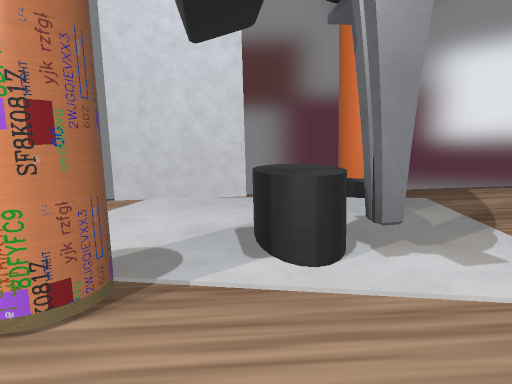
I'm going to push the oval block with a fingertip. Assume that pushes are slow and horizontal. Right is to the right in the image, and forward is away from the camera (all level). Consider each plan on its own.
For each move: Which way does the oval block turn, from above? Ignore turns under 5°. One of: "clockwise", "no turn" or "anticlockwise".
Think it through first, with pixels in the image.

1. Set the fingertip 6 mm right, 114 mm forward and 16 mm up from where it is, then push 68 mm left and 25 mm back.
Center of mass: (295, 200)
Path: (338, 174) to (261, 178)
Looking along the push, its line passes 45 mm right of the center of mass.
Pushing on the right turns it counterclockwise.
Answer: anticlockwise

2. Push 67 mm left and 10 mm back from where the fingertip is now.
Center of mass: (295, 200)
Path: (383, 221) to (255, 230)
Looking along the push, its line passes 54 mm left of the center of mass.
Pushing on the left turns it clockwise.
Answer: clockwise
